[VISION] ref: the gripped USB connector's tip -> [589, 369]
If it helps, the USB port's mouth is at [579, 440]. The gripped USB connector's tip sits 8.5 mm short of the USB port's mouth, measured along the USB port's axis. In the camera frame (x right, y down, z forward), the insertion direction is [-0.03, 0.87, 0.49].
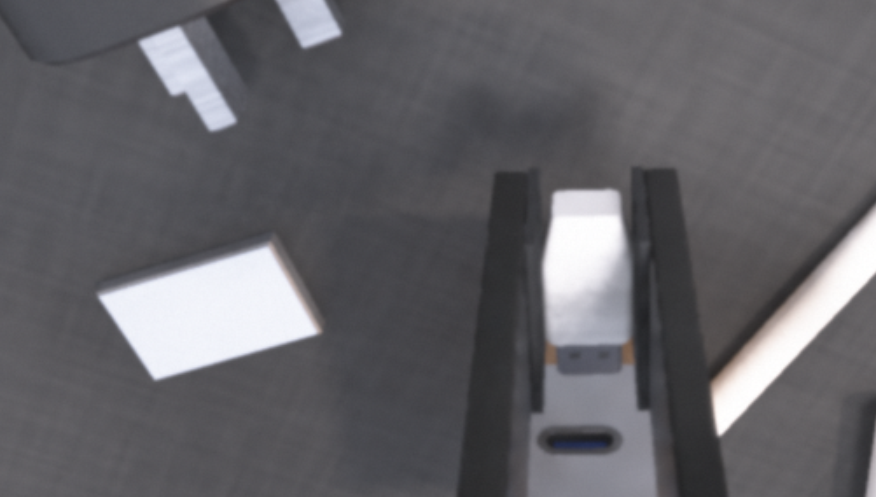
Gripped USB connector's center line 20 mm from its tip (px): [587, 236]
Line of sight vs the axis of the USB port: 46 degrees
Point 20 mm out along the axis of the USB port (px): [581, 315]
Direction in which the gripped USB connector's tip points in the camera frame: [0.00, 0.89, 0.47]
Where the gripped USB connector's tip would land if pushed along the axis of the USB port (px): [588, 420]
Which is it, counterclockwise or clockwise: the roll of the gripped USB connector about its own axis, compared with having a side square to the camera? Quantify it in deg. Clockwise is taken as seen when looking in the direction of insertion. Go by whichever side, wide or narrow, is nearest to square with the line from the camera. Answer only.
0 degrees
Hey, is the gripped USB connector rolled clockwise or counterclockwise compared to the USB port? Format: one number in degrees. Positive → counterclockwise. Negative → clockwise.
0
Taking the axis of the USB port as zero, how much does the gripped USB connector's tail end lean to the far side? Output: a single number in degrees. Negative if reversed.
1
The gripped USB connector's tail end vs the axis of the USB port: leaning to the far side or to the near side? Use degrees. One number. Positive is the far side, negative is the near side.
1
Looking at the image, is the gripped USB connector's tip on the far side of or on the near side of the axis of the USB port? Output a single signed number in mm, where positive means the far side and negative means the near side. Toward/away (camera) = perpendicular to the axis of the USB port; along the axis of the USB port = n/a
3.6
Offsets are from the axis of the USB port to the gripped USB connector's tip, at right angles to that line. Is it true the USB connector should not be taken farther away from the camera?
Yes
